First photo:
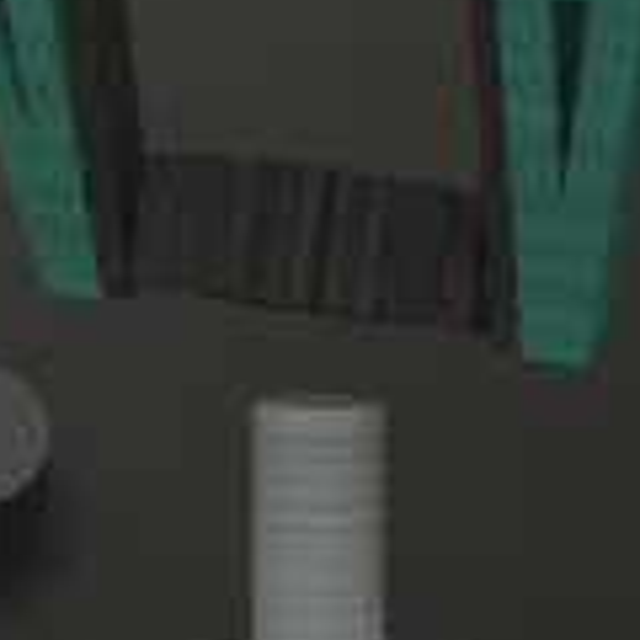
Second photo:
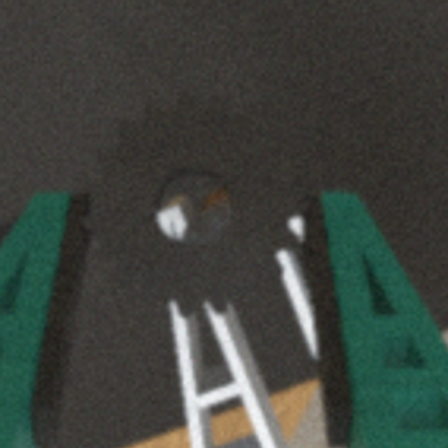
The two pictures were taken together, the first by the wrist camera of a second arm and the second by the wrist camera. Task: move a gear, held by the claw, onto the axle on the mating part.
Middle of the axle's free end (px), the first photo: (318, 402)
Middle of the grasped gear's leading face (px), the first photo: (315, 310)
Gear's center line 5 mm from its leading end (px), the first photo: (326, 236)
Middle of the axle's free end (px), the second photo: (213, 243)
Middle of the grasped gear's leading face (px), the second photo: (194, 210)
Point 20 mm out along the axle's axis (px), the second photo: (196, 260)
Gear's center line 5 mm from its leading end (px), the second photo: (194, 207)
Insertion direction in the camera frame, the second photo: [0.13, -0.09, 0.99]
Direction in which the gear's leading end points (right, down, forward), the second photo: [0.03, 0.04, 1.00]
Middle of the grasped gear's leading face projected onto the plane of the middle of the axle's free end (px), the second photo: (199, 208)
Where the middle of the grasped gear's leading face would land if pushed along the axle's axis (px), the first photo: (316, 393)
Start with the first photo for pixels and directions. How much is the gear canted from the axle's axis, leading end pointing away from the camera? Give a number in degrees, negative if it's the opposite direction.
-5
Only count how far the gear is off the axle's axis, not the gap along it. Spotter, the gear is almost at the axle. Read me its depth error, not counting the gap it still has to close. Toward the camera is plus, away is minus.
-4.8 mm
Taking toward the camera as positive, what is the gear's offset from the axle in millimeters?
-4.8 mm
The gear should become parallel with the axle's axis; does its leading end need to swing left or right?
Right
